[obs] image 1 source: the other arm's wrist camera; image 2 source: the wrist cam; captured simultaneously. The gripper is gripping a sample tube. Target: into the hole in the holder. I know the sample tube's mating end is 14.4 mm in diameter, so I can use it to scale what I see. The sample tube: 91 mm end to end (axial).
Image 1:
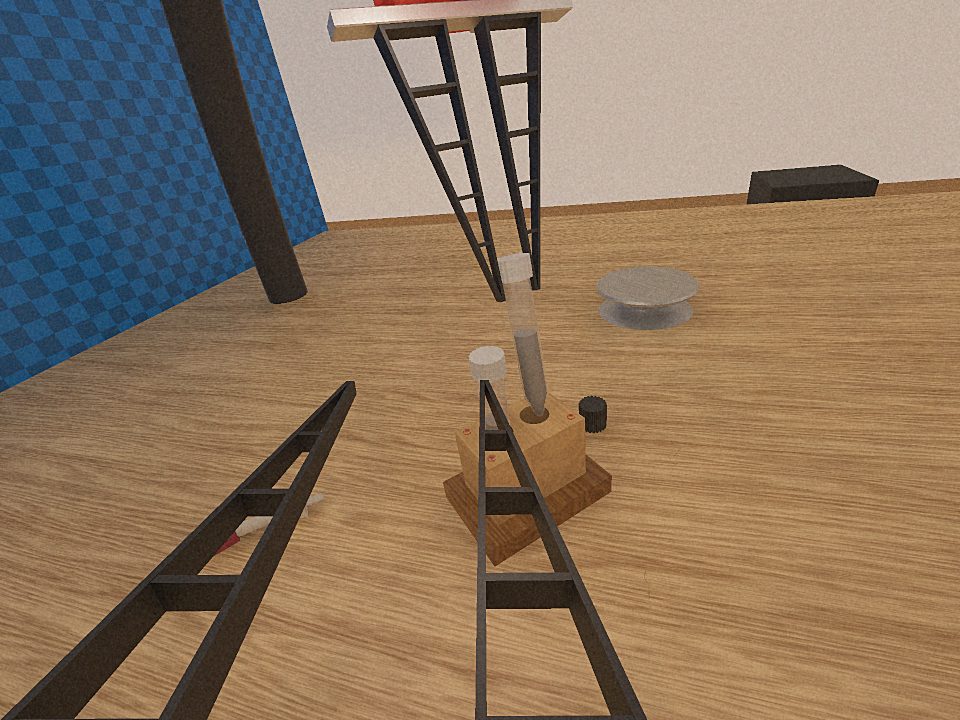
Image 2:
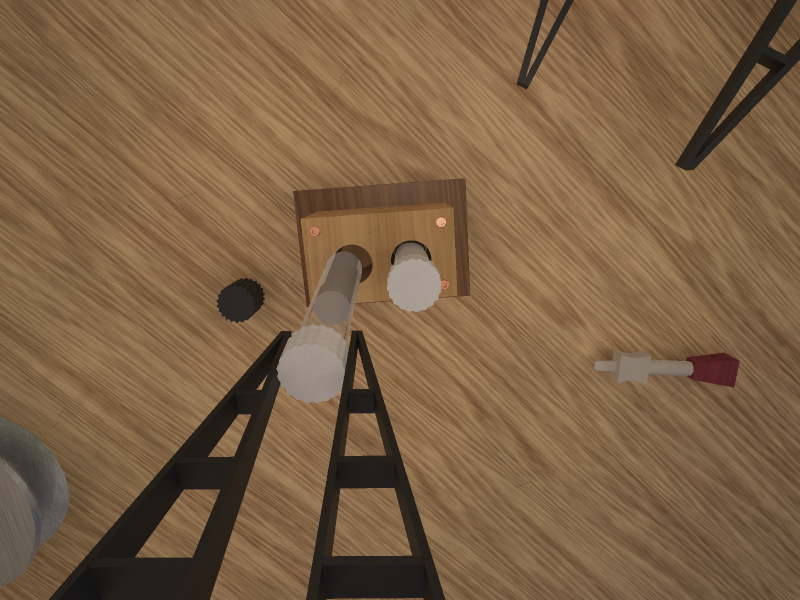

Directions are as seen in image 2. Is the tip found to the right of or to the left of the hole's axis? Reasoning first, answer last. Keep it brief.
Tip at x=347, y=257, hole at x=352, y=264
Gap along the axis ≈ 0.7 mm
Pushed straight in, it lands at x=347, y=257
Its miss has a component of 4.3 px to the left
Scale that way ≈ 2.35 px/mm
Offset = 4.3 / 2.35 = 1.8 mm
So: Left

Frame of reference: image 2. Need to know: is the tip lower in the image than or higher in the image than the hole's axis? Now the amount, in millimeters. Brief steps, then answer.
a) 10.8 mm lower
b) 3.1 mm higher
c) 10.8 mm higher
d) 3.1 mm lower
Tip at x=347, y=257, hole at x=352, y=264
Gap along the axis ≈ 0.7 mm
Pushed straight in, it lands at x=347, y=257
Its miss has a component of 7.1 px toward the top of the picture
Scale that way ≈ 2.32 px/mm
Offset = 7.1 / 2.32 = 3.1 mm
So: b

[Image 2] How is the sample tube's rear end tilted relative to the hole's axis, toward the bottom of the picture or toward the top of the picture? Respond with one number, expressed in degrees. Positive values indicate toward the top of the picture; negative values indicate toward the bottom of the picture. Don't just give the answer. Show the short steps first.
Tip at x=347, y=257
50 mm back along its center line: x=332, y=307
If it were straight, that would be at x=332, y=282
The difference has a component of 26.0 px toward the bottom of the picture
At about 2.94 px/mm, that's 26.0 / 2.94 = 8.8 mm
Its rear end leans asin(8.8 / 50) = 10° that way, so its tip points toward the top of the picture
So: -10

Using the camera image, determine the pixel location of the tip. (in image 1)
x=539, y=414

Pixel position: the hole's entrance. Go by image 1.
x=534, y=414

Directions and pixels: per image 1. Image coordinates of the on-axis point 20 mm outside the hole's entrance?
x=531, y=386

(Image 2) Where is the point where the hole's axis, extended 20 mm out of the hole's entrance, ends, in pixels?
x=347, y=273

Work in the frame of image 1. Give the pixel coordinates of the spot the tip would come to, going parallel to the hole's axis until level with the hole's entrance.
x=539, y=415
